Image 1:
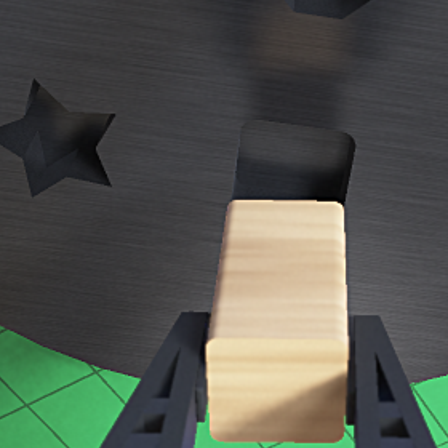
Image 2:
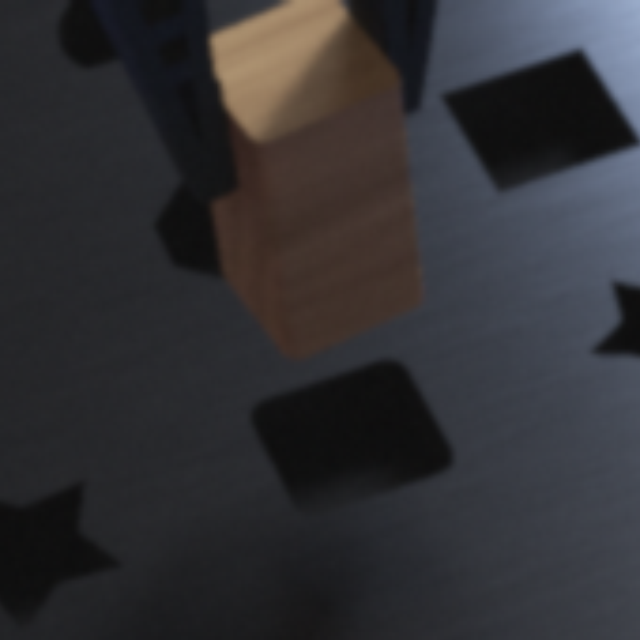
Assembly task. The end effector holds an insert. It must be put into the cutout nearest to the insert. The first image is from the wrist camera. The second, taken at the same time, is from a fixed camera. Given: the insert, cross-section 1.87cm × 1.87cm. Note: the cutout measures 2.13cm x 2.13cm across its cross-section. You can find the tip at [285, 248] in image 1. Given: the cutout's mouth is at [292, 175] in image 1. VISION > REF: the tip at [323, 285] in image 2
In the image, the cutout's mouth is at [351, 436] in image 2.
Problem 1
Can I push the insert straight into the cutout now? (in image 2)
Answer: No. Roll the insert 8° clockwise, as seen from its rear end. Then push it straight in.
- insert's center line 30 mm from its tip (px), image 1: [278, 371]
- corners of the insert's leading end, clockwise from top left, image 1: [226, 199], [344, 201], [340, 295], [229, 293]
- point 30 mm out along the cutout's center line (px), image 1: [285, 270]
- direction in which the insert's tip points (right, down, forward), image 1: [-0.02, -0.51, 0.86]
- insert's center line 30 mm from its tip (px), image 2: [296, 93]
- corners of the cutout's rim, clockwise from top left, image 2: [242, 407], [399, 353], [462, 466], [302, 522]
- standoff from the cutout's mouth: 25.5 mm
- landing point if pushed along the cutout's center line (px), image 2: [345, 431]
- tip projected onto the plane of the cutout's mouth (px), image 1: [290, 170]
